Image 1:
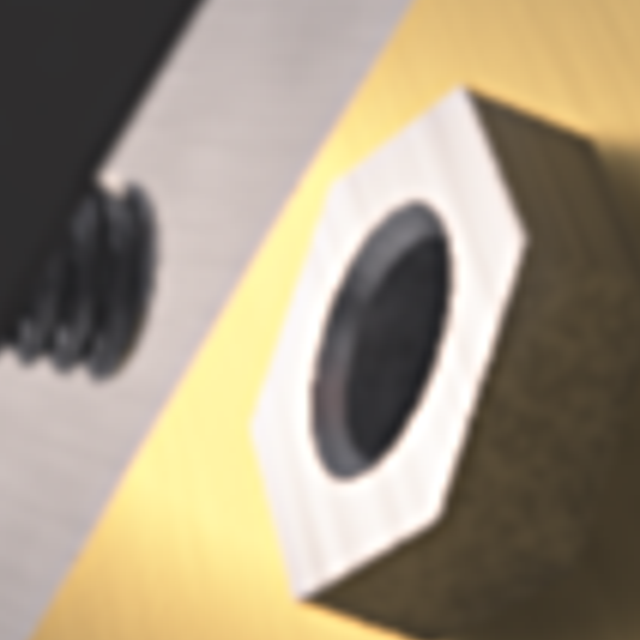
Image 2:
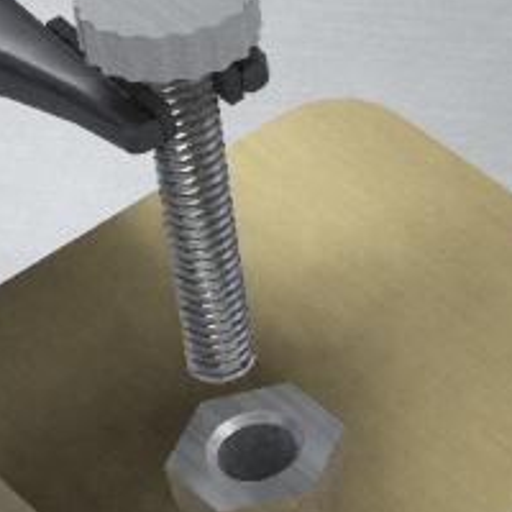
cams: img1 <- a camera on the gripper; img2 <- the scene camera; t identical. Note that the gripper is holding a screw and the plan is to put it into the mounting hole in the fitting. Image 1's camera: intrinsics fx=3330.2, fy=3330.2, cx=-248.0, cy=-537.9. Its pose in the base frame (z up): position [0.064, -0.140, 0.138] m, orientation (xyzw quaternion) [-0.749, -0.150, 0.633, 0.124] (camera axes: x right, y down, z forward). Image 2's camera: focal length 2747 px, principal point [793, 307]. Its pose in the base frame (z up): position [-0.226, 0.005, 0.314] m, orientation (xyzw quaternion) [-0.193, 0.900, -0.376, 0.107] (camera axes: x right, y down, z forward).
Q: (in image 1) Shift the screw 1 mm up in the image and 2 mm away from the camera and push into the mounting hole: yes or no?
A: No. Swing the screw's rear end 8.5° up in the image, pivoting on its leading end. Then make that move, and guide it straight in.
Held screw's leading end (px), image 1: [124, 282]
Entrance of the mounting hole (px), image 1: [379, 339]
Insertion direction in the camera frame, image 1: [0.91, 0.38, 0.17]
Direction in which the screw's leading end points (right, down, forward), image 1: [0.96, 0.23, 0.18]
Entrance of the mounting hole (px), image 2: [255, 445]
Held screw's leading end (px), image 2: [221, 363]
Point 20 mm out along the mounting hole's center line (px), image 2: [222, 325]
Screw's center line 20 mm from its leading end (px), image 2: [199, 221]
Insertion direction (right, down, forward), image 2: [0.05, 0.72, 0.69]
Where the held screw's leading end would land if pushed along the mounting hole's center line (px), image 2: [240, 434]
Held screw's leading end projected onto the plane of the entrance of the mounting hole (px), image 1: [393, 382]
